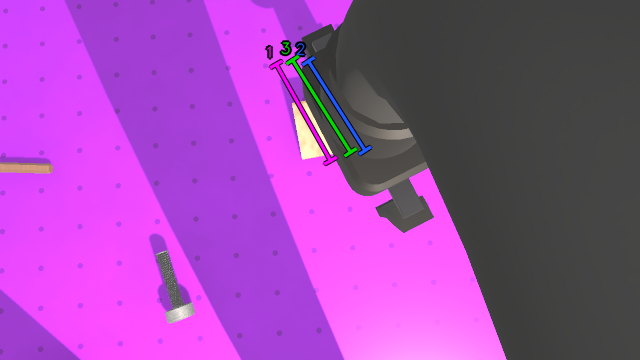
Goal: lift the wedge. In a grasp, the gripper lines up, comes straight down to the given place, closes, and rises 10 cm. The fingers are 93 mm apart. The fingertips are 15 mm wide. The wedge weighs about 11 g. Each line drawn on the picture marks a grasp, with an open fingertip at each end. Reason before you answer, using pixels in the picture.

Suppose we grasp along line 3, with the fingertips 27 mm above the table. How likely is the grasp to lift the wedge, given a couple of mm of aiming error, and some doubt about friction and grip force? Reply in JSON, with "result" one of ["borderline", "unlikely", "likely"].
Open fingertips: (292, 60) and (350, 152)
Way in: clear.
Between the pads: nothing. They close 3 mm short of it.
Answer: {"result": "unlikely"}
